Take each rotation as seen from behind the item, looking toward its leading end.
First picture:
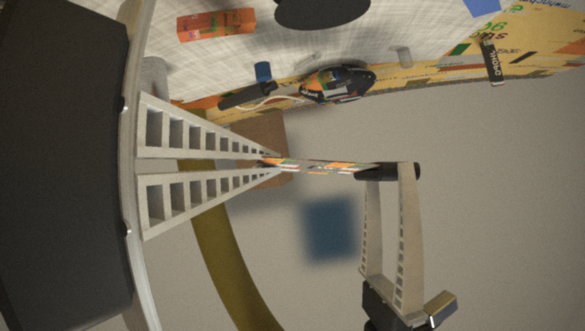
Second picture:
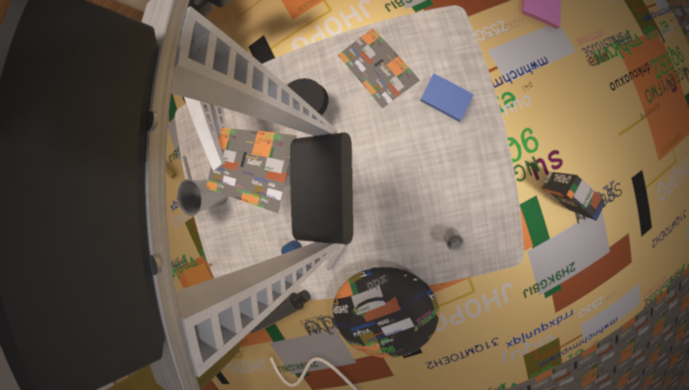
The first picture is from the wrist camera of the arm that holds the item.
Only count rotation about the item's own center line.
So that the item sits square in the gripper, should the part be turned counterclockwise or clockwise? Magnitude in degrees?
10° clockwise
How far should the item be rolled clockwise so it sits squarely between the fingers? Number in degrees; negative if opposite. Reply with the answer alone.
10
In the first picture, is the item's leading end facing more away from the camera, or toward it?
Away
